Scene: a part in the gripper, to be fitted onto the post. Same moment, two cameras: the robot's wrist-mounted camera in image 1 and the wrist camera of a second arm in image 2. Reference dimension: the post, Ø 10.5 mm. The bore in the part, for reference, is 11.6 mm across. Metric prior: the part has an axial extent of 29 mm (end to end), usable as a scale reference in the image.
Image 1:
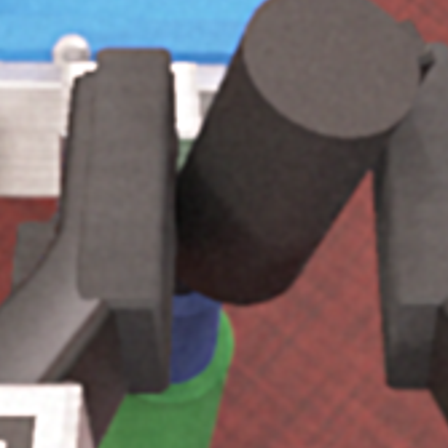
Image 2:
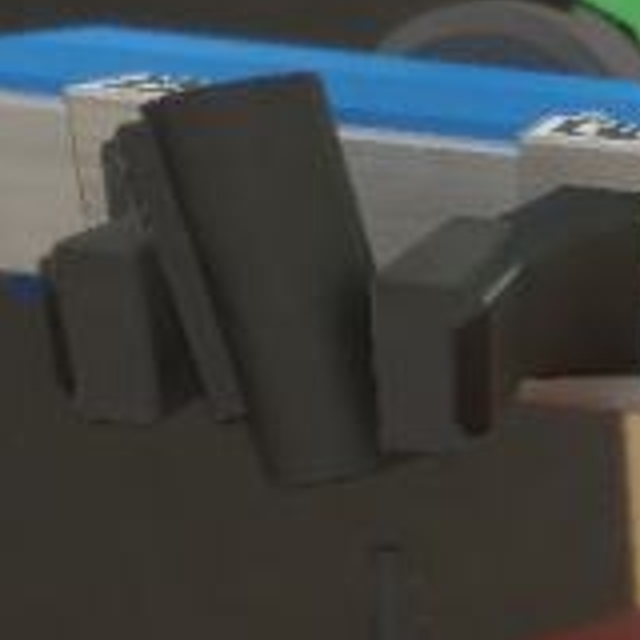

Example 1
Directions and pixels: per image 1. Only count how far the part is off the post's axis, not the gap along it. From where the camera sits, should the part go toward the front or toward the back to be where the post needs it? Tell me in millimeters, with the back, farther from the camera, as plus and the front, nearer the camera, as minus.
+3.9 mm
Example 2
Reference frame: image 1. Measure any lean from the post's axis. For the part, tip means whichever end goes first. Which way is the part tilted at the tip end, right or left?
Left
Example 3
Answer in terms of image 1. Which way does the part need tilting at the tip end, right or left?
Right
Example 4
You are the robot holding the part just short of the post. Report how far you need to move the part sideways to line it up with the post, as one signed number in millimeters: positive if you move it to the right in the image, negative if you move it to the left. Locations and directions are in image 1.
-4.4 mm
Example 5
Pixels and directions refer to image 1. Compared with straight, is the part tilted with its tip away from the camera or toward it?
It's tilted with its tip toward the camera.
